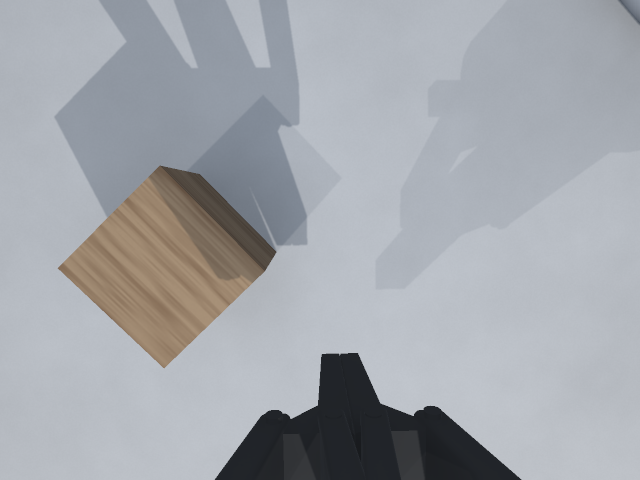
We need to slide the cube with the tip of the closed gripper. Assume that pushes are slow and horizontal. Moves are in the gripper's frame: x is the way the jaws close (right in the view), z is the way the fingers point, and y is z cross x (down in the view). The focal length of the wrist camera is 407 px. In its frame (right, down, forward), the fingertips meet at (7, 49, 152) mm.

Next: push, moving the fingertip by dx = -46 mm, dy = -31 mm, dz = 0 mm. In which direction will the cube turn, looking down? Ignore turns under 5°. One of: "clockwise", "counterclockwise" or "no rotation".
no rotation
